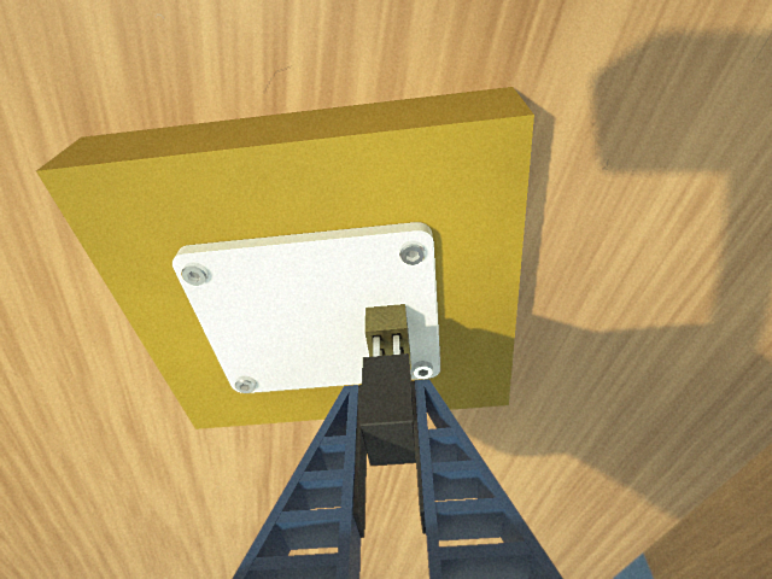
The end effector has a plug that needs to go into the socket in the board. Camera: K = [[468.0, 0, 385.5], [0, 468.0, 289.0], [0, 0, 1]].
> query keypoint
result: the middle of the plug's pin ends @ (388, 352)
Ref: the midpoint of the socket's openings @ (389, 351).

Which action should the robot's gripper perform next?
It's lined up and straight, so guide it straight in.

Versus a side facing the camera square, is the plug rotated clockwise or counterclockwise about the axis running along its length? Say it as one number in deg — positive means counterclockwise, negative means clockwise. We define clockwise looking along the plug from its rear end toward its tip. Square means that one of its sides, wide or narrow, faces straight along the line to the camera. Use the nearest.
5
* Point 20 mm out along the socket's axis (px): (390, 414)
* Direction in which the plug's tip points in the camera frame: [-0.01, -0.62, 0.78]
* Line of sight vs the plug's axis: 46°

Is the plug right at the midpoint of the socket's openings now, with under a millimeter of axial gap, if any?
Yes
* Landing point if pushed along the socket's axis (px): (388, 351)
